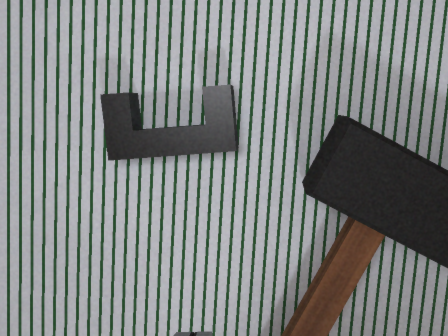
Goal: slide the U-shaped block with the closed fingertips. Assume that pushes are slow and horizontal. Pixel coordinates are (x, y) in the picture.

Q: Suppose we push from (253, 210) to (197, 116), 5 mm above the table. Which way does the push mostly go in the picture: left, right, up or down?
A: up

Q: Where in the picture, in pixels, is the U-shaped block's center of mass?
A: (172, 128)

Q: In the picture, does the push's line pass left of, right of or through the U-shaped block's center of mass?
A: Right of it

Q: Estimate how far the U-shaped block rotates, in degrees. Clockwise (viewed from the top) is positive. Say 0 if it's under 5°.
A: -33
